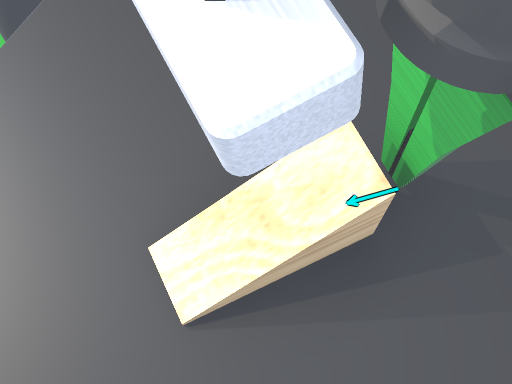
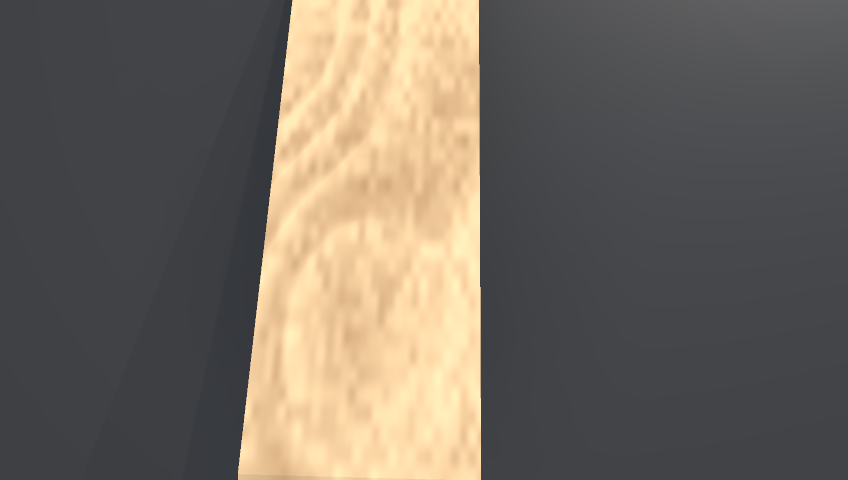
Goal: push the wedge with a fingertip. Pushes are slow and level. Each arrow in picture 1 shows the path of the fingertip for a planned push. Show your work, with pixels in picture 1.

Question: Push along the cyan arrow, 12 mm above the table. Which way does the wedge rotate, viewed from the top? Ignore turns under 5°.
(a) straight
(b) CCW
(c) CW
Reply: Center of mass: (291, 216)
Path: (397, 188) to (348, 202)
The line of the push goes through the center of mass.
That leaves almost no lever to turn it.
Answer: a
